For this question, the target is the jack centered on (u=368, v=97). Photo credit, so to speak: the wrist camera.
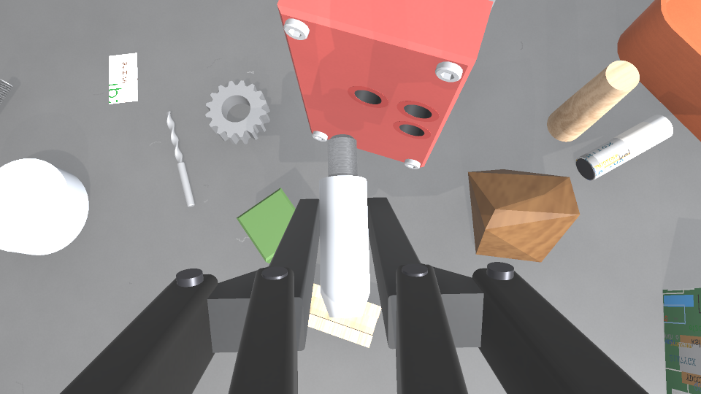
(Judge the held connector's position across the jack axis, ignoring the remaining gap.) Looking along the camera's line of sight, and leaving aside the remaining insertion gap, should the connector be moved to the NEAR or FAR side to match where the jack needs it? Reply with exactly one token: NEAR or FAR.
FAR

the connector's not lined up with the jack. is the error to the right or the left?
to the left

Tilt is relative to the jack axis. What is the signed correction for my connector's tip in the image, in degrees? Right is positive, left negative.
19°

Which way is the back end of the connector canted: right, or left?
It's canted right.
